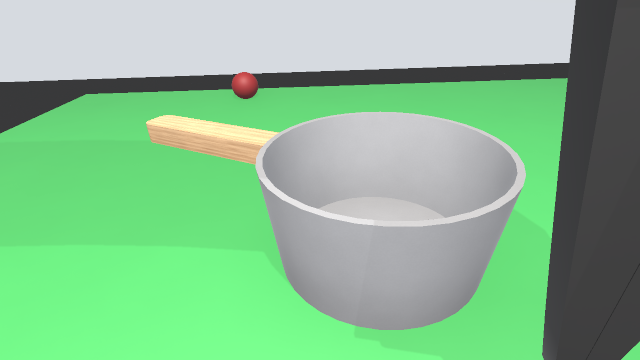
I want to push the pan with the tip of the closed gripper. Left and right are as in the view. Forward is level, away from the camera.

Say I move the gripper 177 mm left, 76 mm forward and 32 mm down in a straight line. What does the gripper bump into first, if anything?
Nothing
